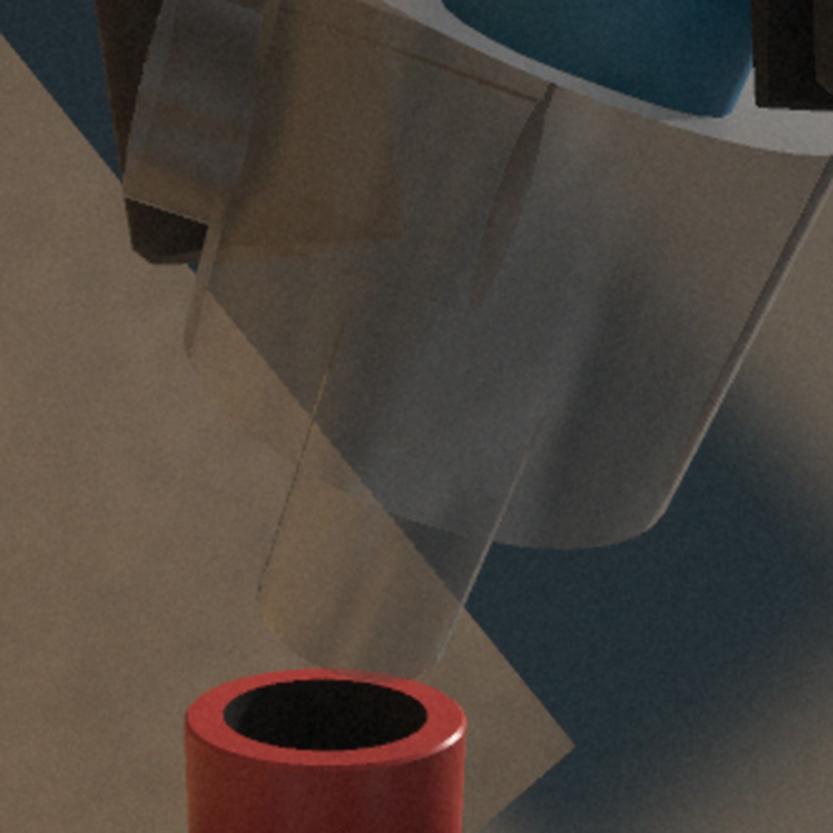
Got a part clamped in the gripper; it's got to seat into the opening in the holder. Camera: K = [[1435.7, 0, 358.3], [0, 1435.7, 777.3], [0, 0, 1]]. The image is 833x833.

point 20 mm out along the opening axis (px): (326, 508)
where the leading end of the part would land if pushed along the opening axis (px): (347, 730)
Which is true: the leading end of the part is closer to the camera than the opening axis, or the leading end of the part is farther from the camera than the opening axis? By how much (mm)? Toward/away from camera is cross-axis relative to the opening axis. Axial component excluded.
closer, 4.7 mm
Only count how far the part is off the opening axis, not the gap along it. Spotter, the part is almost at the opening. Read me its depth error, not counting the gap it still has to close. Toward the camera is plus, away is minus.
+4.7 mm
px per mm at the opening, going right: 10.3
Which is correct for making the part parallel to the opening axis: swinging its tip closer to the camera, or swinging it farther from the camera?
closer
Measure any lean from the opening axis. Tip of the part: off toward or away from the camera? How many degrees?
Away, 17.3°
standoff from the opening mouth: 10.7 mm
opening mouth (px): (325, 712)
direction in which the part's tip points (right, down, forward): [-0.30, 0.73, 0.62]
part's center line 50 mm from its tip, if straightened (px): (356, 3)
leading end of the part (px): (349, 622)
